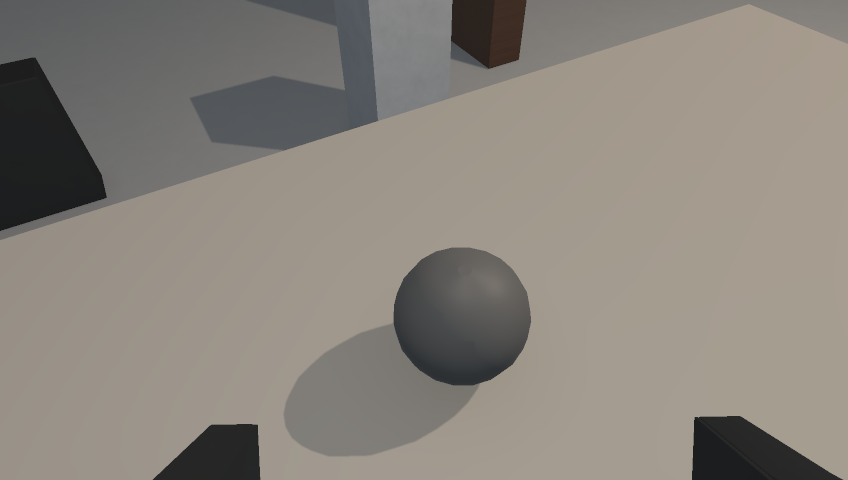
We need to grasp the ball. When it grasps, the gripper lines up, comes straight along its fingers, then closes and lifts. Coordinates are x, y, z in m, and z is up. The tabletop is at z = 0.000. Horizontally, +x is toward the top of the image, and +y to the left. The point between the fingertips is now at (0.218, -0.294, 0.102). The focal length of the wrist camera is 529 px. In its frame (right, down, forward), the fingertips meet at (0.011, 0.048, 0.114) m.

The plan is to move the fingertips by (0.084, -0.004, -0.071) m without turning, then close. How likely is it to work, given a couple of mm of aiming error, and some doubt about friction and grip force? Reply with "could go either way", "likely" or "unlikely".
likely
